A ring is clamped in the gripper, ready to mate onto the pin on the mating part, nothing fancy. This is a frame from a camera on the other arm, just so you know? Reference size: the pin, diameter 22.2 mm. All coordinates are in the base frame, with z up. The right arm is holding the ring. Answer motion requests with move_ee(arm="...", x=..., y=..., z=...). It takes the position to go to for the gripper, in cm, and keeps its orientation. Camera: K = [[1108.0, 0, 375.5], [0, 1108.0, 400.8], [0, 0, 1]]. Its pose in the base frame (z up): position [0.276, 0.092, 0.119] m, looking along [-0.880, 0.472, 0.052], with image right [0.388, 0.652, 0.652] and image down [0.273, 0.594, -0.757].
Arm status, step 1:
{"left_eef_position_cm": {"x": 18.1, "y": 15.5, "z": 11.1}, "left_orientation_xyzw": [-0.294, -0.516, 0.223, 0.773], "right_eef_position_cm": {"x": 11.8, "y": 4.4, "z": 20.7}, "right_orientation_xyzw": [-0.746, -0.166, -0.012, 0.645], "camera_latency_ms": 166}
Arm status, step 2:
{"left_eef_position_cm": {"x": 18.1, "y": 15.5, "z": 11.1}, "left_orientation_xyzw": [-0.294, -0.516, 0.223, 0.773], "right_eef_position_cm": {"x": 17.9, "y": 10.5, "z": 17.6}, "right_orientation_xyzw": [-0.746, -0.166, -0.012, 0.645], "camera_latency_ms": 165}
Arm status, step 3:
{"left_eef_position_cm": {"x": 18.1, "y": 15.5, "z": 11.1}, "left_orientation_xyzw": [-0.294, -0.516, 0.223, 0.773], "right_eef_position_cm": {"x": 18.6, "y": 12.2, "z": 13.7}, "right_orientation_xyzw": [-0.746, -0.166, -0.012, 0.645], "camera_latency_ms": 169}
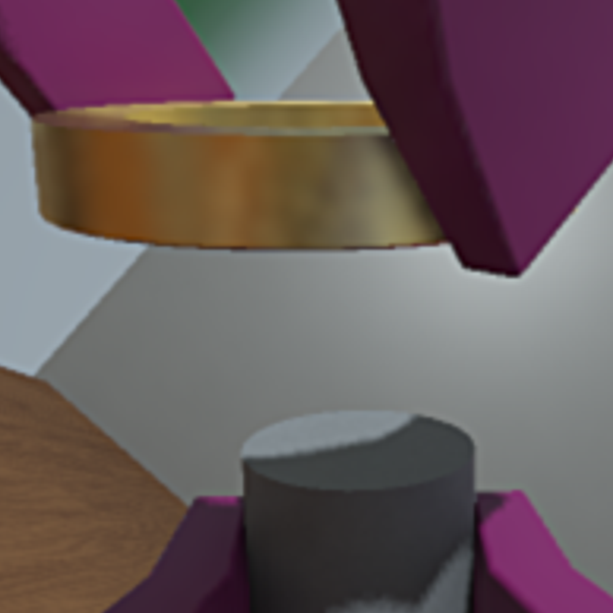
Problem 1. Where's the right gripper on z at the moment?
13.7

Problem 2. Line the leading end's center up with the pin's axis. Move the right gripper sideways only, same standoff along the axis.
move_ee(arm="right", x=18.4, y=12.5, z=14.0)

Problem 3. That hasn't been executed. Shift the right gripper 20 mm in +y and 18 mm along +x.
move_ee(arm="right", x=20.4, y=14.2, z=13.7)
